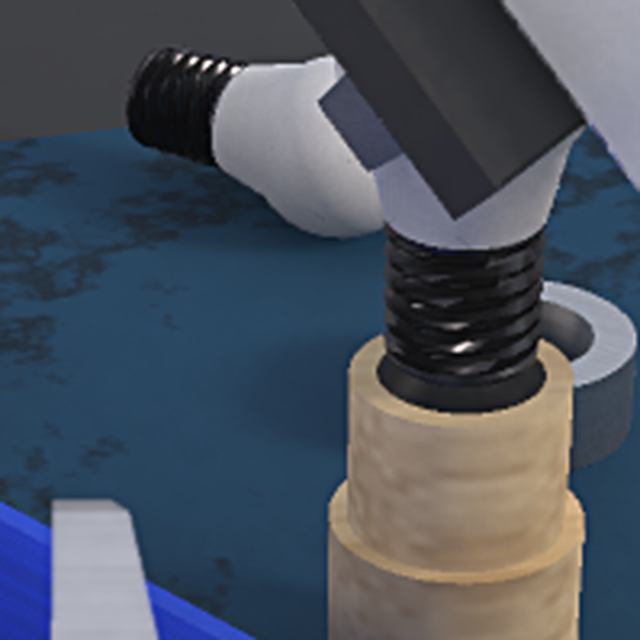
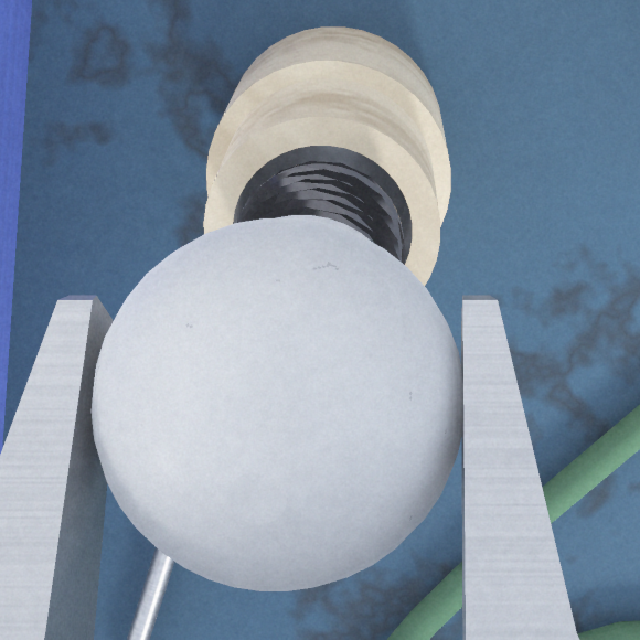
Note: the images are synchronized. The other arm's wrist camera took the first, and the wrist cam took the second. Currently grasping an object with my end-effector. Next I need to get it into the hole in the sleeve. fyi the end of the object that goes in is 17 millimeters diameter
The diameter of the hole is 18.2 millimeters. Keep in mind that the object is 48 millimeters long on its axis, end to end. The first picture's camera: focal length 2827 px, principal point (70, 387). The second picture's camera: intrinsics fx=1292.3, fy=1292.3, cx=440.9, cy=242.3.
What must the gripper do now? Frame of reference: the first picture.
Swing the object's back end 2.8° to the far side, pivoting on its leading end. Then slide it straight in.
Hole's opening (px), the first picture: (461, 372)
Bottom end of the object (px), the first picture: (461, 349)
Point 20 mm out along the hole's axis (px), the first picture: (467, 205)
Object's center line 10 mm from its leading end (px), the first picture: (463, 268)
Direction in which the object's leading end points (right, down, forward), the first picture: [0.05, 0.85, 0.53]
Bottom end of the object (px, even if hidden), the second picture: (322, 239)
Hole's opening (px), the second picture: (322, 231)
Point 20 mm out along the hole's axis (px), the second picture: (313, 306)
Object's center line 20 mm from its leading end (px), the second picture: (301, 321)
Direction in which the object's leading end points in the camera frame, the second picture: [0.00, -0.35, 0.94]
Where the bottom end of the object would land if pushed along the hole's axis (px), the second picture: (323, 230)
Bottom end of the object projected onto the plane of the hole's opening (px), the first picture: (460, 372)

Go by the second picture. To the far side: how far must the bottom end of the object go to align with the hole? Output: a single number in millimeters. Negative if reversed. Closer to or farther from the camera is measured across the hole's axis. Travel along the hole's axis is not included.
0.1
